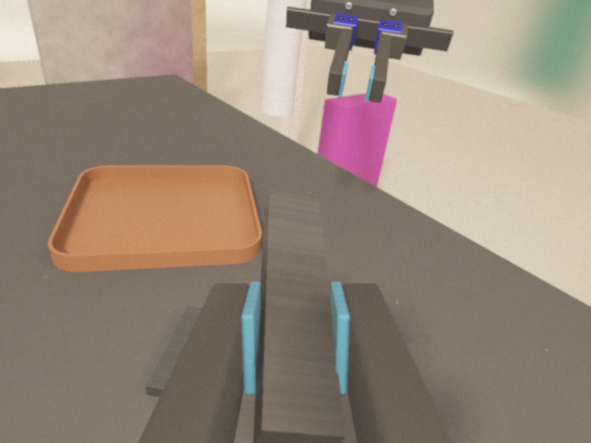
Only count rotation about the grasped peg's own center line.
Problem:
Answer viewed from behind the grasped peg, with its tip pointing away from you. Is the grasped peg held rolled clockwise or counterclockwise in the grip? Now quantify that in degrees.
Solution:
Clockwise, 15 degrees
